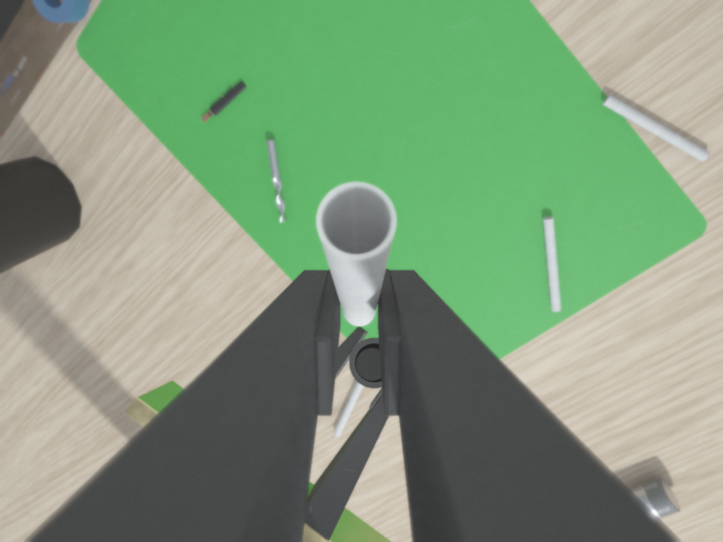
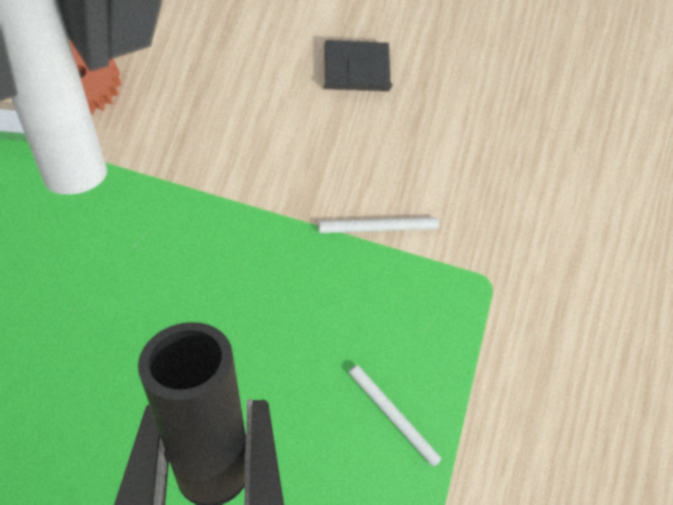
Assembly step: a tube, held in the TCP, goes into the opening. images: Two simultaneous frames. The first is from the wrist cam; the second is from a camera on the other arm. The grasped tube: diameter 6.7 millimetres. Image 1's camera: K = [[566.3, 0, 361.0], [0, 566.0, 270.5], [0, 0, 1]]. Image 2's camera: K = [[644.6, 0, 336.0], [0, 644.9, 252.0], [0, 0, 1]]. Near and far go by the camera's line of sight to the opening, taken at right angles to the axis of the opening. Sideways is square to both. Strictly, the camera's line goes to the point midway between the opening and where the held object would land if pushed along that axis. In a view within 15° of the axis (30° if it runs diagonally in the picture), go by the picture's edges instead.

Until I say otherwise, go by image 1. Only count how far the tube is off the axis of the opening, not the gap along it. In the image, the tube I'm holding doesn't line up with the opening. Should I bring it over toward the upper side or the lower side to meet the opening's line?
lower
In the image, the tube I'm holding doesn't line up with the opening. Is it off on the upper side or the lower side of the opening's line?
upper
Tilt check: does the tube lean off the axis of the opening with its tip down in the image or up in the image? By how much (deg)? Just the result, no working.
0°
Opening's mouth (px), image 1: [374, 362]
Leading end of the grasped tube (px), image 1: [359, 309]
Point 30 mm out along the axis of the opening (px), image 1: [377, 360]
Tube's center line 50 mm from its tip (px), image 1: [357, 264]
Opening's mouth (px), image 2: [185, 358]
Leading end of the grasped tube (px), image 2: [75, 174]
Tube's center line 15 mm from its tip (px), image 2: [32, 48]
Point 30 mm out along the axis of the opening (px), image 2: [142, 184]
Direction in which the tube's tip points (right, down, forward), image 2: [-0.02, 0.70, 0.71]
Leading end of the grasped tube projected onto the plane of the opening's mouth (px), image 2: [126, 323]
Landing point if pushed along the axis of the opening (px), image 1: [359, 321]
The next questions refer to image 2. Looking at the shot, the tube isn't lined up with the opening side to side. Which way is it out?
Left
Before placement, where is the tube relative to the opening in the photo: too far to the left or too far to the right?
It's too far to the left.
